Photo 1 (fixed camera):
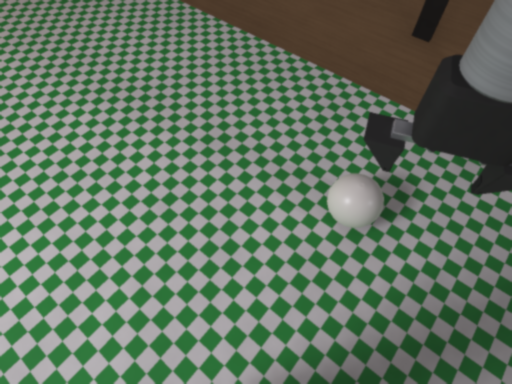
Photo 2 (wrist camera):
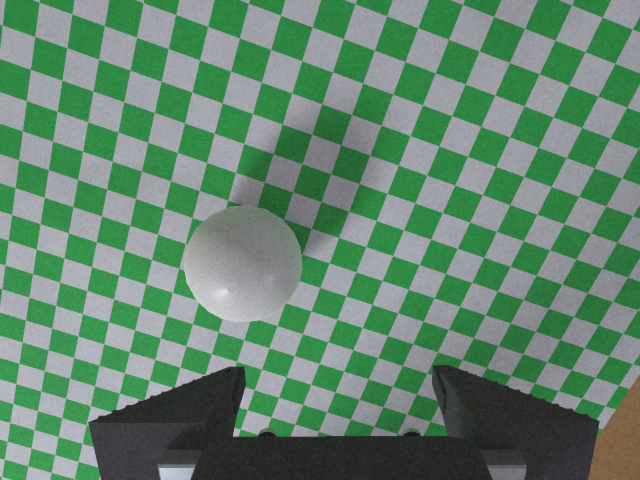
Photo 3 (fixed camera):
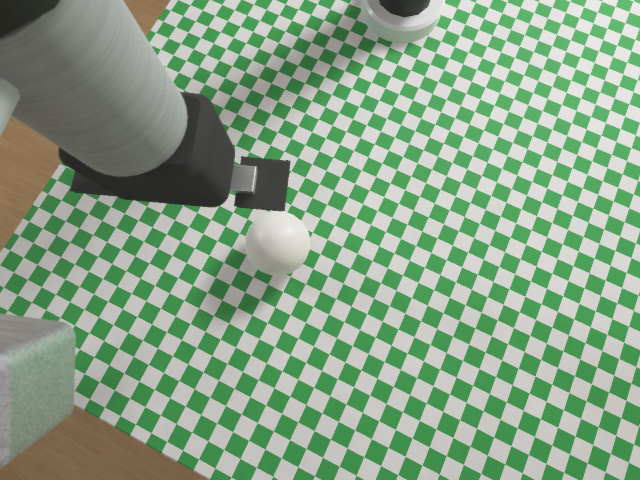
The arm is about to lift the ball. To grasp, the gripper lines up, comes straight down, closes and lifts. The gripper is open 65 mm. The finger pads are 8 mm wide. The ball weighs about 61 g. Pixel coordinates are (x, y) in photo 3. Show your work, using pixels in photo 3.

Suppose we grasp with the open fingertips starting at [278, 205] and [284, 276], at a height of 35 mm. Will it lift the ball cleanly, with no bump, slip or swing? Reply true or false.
Way in: clear.
The fingers overlap it by 23 mm from their tips.
Width at the pads: 55 mm
Once gripped, the pads press on it about 15° from head-on.
Weight: about 61 g
Center of mass: [277, 243], 4 mm horizontally from the middle of where it's gripped
The pads can hold that.
Answer: true
